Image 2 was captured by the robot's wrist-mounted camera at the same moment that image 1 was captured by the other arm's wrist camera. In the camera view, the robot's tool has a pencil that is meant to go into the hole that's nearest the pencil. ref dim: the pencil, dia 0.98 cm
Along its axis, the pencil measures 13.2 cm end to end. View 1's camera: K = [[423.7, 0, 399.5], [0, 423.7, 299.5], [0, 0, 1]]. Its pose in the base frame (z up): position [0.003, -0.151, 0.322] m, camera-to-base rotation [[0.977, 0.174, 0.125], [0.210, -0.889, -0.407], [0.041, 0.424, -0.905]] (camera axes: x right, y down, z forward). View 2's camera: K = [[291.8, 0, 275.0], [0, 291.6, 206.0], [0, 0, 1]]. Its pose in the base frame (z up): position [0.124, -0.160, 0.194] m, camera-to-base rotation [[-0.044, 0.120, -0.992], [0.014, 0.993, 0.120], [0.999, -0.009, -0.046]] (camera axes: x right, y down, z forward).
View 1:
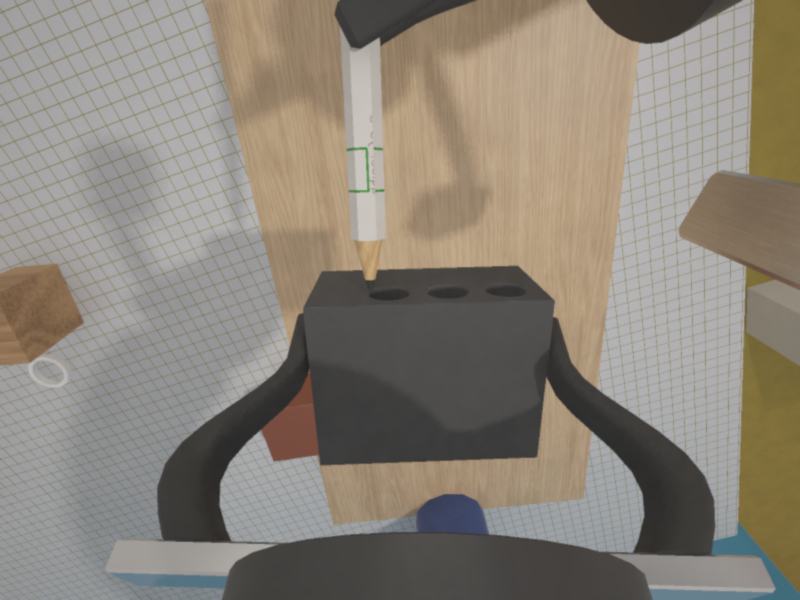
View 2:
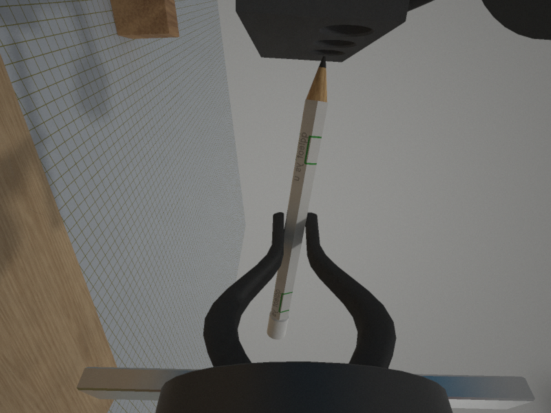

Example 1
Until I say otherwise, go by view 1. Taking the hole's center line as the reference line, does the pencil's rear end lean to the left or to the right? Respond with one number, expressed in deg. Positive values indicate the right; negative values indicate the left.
0

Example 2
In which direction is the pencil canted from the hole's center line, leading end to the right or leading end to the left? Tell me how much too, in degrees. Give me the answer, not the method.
0°

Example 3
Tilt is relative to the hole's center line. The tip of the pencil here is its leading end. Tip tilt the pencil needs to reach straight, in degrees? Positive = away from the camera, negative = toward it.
+5°

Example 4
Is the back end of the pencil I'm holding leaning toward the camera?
No.

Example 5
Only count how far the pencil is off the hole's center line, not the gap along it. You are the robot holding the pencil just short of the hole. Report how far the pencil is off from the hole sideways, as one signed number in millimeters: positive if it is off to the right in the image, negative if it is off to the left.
-5.4 mm
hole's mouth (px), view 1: [389, 292]
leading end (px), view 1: [370, 291]
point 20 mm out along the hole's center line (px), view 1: [386, 225]
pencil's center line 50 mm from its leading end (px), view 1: [363, 107]
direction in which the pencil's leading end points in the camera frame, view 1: [0.02, 0.96, 0.28]
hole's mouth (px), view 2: [326, 52]
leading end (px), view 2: [324, 56]
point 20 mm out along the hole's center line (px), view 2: [320, 112]
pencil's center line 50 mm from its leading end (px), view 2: [301, 185]
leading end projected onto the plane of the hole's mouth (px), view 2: [324, 54]
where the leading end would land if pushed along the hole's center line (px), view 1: [370, 293]

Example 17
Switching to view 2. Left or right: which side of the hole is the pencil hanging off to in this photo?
left

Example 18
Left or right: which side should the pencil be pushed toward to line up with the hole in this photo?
right
